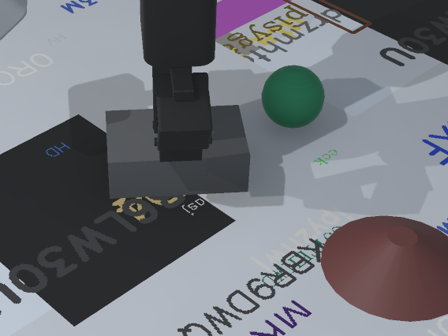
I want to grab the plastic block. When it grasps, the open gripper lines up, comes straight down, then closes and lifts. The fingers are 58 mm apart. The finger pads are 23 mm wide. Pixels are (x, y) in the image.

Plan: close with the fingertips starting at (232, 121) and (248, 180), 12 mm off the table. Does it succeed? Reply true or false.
true
